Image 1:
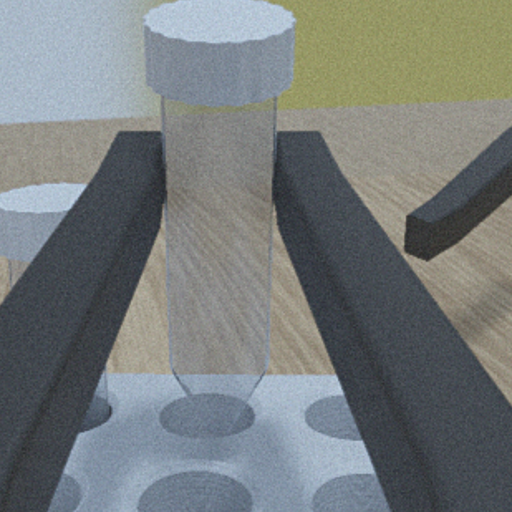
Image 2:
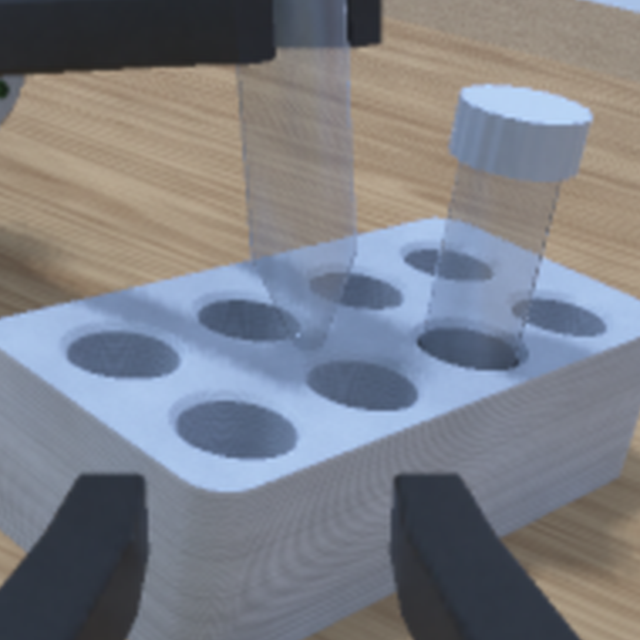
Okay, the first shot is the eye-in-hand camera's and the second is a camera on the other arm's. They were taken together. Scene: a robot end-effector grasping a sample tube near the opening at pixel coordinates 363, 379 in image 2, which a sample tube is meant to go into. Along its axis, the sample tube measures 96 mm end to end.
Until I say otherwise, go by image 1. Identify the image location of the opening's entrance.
(207, 409)
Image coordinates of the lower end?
(219, 427)
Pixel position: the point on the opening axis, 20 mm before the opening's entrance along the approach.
(205, 332)
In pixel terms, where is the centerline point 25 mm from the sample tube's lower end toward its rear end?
(219, 338)
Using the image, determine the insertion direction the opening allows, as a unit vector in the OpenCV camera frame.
[0.02, 0.98, 0.20]
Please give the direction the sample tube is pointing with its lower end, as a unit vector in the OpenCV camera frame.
[0.00, 0.90, 0.44]
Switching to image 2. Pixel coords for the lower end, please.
(309, 347)
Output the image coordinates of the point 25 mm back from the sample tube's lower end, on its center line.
(302, 227)
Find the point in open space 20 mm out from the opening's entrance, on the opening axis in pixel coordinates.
(380, 289)
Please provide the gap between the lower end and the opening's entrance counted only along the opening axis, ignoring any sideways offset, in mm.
2.6 mm
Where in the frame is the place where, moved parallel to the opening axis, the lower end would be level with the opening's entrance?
(307, 358)
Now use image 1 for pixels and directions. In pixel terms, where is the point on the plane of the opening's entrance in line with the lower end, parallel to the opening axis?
(219, 437)
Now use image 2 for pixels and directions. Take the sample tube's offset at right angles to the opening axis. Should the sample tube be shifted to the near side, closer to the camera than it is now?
Yes
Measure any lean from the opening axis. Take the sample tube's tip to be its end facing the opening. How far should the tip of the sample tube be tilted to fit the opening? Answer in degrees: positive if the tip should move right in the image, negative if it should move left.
-12°
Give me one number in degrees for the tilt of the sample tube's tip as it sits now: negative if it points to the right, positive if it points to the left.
-12°
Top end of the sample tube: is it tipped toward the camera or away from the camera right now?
away
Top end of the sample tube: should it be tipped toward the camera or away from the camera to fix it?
toward
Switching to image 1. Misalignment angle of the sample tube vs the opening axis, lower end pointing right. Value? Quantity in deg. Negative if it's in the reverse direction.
-1
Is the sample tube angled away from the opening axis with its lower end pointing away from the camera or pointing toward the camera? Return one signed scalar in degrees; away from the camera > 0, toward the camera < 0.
15
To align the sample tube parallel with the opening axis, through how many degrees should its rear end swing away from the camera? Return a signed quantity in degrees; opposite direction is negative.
15
